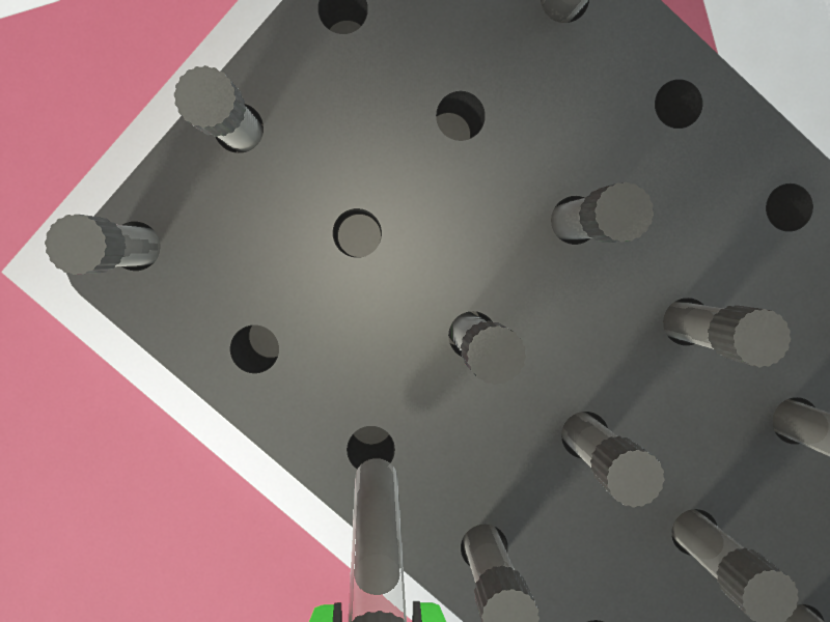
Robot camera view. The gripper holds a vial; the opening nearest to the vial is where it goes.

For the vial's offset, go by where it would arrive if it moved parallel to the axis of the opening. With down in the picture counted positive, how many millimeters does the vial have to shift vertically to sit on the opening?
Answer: -1 mm

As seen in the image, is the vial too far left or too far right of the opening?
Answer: Too far right

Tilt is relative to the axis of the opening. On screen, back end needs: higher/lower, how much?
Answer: Higher, 10.1°

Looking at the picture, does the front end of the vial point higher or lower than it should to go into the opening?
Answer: higher

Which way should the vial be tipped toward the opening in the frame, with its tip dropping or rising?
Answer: dropping
